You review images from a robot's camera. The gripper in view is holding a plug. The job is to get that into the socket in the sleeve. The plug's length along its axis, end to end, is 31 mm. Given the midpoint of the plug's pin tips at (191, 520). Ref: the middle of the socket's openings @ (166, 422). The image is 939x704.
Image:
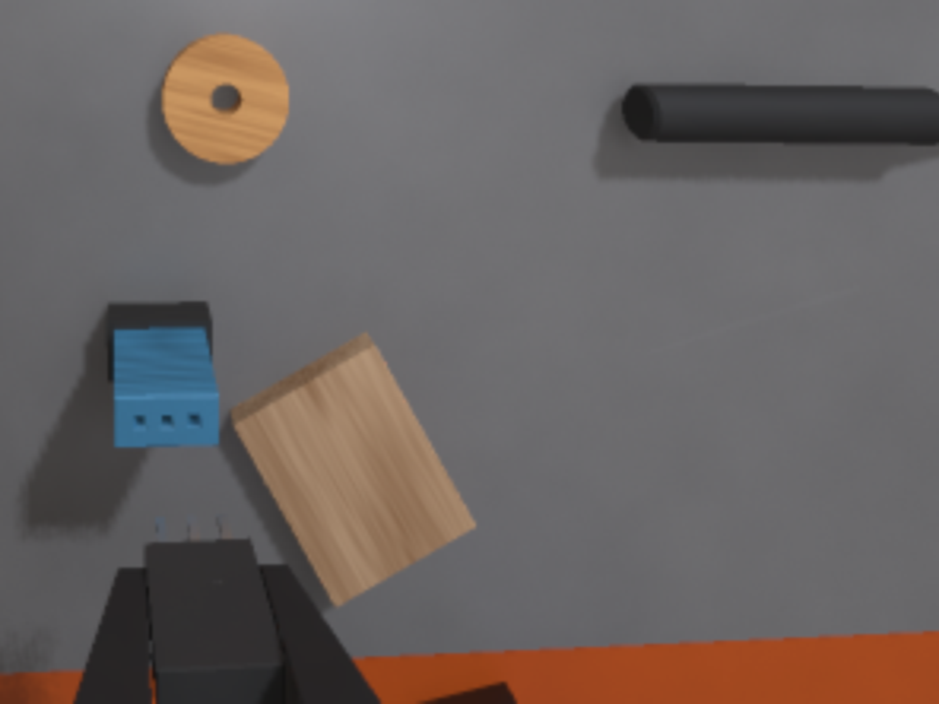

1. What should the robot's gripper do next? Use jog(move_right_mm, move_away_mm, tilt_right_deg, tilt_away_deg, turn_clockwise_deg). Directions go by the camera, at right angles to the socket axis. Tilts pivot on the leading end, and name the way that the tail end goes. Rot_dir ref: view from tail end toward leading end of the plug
jog(-2.4, -4.8, -2, 2, 0)
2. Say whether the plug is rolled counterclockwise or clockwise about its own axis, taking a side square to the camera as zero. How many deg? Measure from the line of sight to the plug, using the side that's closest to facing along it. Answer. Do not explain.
Clockwise, 9 degrees
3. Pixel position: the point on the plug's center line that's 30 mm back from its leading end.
(220, 686)
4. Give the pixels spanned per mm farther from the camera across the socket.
5.3
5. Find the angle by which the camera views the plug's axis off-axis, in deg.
34 degrees
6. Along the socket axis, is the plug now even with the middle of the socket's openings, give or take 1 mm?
No
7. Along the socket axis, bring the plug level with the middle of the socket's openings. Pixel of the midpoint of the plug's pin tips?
(182, 446)
